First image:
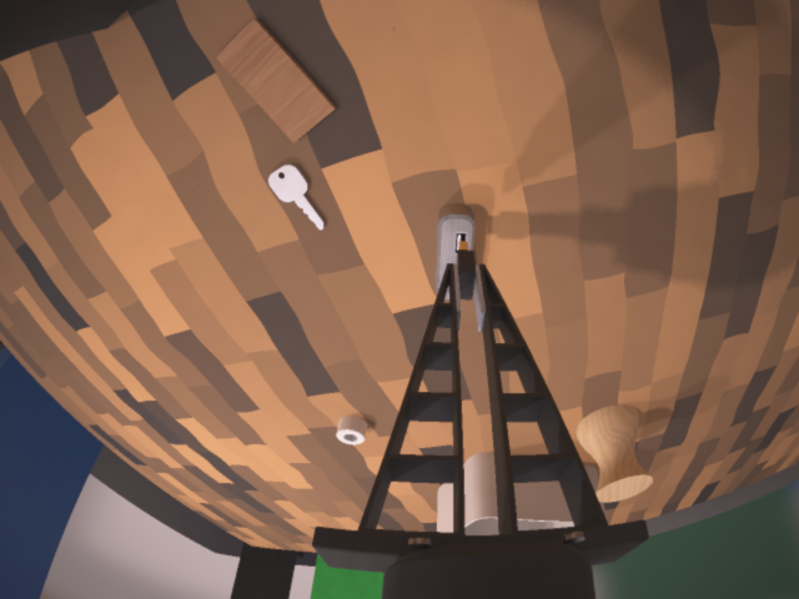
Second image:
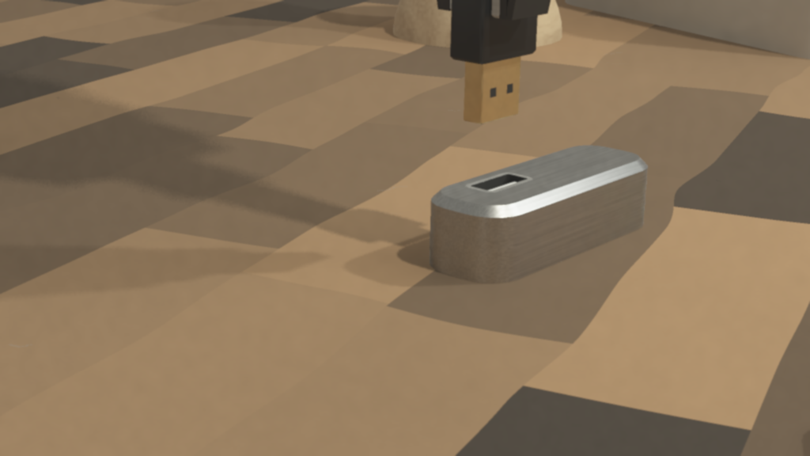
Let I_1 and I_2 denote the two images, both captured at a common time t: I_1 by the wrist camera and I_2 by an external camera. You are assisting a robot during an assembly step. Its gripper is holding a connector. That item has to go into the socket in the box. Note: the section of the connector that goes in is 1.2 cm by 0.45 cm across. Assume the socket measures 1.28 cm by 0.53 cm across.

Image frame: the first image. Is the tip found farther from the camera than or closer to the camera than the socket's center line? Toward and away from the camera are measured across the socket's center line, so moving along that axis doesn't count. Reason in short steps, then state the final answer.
The first image: tip at (462, 251), socket at (460, 243)
The second image: tip at (491, 117), socket at (499, 182)
Let g be the gap along the axis, d the offset away from the first image's camera, and s the offset to the right in the first image
s ≈ 0.6 mm
In the first image it looks 4.2 mm out along the axis: 0.52 g + 0.85 d = 4.2
In the second image it looks 12.5 mm out along the axis: 0.96 g + 0.24 d + 0.13 s = 12.5
Solving: g = 13.8 mm, d = -3.5 mm
=> Closer
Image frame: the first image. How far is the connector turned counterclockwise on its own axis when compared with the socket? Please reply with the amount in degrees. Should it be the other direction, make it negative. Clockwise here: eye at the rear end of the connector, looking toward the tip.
0
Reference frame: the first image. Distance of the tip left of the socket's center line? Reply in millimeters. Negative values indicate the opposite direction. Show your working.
Tip at (462, 251), socket at (460, 243)
Gap along the axis ≈ 13.7 mm
Pushed straight in, it lands at (460, 237)
Its miss has a component of 1.1 px right
Scale that way ≈ 1.85 px/mm
Offset = 1.1 / 1.85 = 0.6 mm
=> -0.6
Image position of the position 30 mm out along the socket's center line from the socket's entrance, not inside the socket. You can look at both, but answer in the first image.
(463, 275)
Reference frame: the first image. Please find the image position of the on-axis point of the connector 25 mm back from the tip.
(465, 280)
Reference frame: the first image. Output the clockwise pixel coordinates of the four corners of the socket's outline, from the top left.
(456, 233), (466, 233), (464, 253), (455, 253)
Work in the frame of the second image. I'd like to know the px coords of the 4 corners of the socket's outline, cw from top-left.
(469, 186), (508, 173), (529, 178), (490, 191)
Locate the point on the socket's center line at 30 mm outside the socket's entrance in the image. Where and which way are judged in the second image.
(505, 31)
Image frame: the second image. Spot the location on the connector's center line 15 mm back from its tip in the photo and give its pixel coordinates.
(494, 40)
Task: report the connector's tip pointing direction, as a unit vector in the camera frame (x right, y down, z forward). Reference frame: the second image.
[-0.02, 0.95, 0.31]
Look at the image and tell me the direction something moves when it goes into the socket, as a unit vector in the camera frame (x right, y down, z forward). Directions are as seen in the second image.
[-0.02, 0.95, 0.31]
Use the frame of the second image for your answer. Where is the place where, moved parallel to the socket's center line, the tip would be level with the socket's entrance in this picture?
(488, 185)
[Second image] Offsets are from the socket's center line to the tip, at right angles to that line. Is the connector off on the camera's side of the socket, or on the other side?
the camera's side
